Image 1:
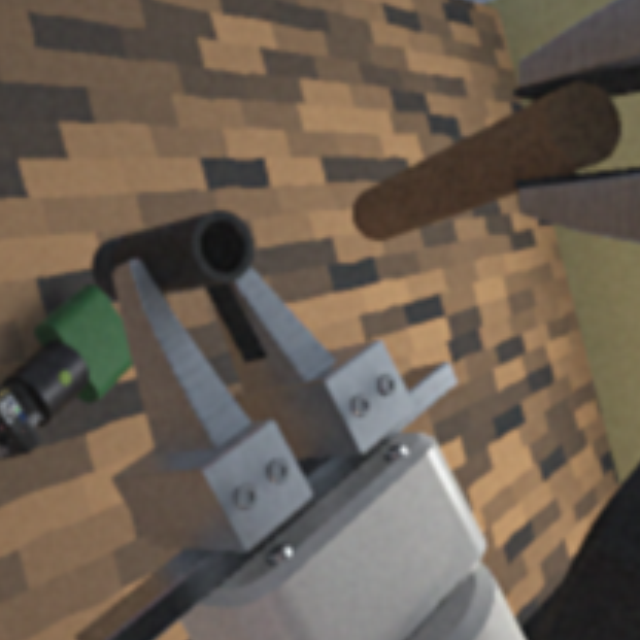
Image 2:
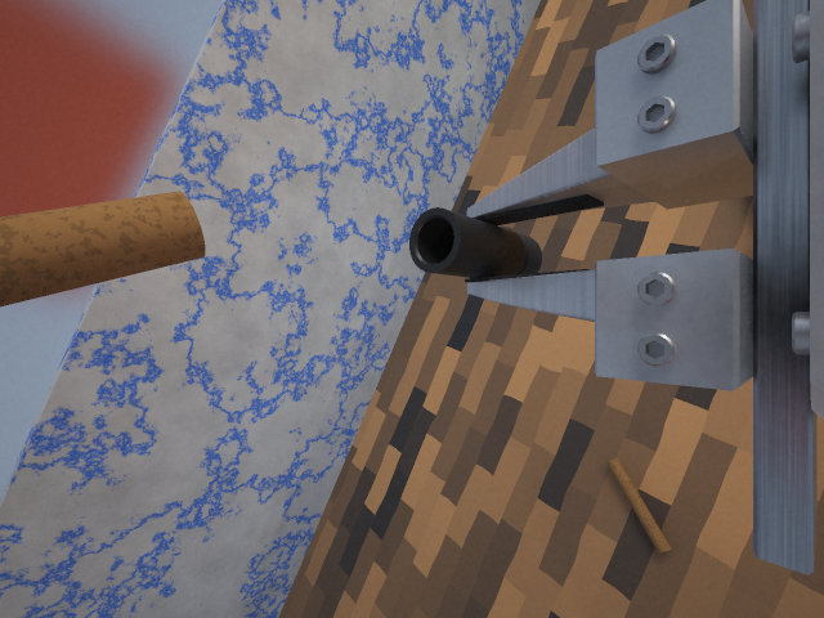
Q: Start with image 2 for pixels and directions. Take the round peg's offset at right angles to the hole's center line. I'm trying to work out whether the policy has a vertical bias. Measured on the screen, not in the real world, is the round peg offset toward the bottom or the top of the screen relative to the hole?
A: Bottom
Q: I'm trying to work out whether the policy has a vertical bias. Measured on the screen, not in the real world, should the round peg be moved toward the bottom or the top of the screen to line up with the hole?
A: Top
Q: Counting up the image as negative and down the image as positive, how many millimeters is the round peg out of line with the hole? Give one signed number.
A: +4.4 mm
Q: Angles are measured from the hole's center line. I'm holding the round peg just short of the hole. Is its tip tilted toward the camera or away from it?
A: Toward the camera.
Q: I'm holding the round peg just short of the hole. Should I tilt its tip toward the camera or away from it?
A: Away from the camera.
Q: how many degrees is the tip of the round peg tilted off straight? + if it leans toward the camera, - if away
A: +5°
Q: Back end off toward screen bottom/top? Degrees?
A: Toward screen bottom, 21°
